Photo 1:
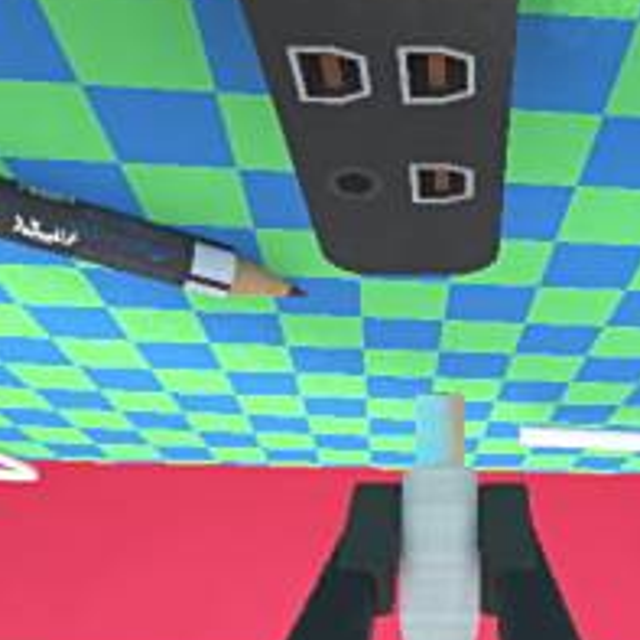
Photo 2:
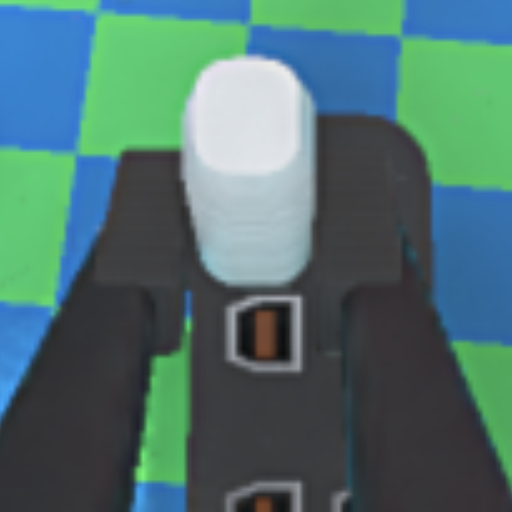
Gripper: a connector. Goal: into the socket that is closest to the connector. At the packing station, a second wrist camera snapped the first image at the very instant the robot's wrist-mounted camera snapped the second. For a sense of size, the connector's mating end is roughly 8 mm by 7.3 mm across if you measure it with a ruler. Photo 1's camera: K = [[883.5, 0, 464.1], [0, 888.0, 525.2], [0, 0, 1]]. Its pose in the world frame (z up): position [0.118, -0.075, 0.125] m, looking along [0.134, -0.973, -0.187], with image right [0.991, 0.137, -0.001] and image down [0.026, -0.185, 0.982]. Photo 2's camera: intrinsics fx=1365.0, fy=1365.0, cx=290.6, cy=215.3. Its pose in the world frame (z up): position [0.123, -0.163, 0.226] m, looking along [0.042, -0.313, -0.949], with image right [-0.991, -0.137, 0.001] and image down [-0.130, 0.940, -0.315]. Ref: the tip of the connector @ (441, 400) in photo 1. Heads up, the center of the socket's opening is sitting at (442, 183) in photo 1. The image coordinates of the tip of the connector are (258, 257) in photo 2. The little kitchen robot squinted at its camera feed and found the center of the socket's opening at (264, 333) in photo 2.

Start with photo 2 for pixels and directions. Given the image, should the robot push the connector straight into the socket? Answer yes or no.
Yes. It's lined up and straight, so guide it straight in.
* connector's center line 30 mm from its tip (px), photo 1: (440, 592)
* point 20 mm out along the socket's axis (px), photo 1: (441, 298)
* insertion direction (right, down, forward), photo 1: [0.00, -0.98, 0.19]
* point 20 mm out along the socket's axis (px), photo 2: (261, 295)
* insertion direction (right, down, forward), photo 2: [0.00, 0.32, 0.95]
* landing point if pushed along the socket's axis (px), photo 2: (264, 334)
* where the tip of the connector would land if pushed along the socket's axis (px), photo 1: (442, 182)
